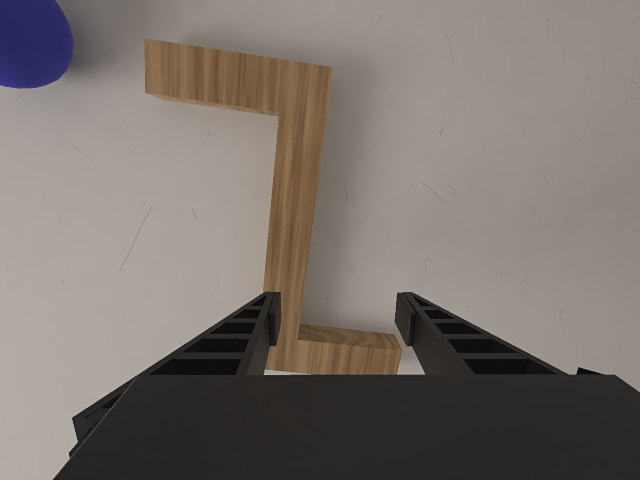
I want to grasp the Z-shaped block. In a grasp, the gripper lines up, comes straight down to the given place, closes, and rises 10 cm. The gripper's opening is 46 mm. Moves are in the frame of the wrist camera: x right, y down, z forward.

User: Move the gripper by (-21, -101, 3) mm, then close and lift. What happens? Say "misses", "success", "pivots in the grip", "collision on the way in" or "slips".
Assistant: collision on the way in

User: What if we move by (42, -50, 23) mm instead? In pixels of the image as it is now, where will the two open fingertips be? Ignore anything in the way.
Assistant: (376, 192) and (471, 193)

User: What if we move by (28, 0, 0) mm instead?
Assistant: (350, 306) and (463, 307)

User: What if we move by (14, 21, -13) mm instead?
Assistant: (317, 374) and (445, 374)

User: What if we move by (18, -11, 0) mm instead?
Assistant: (326, 278) and (440, 279)
